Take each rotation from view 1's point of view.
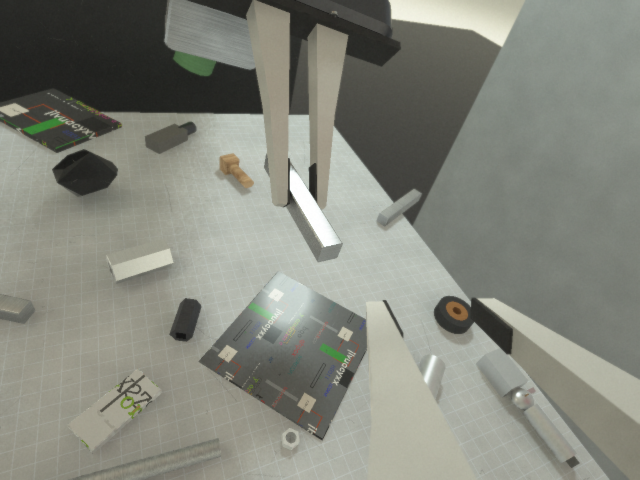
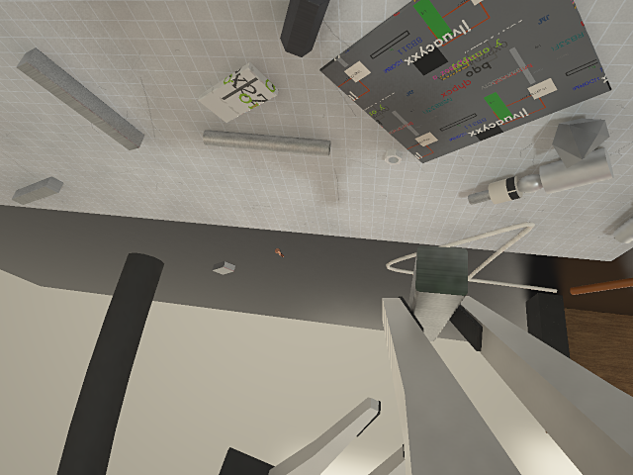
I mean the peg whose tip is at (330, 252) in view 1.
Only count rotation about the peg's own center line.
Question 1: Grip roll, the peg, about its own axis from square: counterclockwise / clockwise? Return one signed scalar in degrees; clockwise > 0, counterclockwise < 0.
-10

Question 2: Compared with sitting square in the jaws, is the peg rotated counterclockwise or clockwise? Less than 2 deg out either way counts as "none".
Counterclockwise
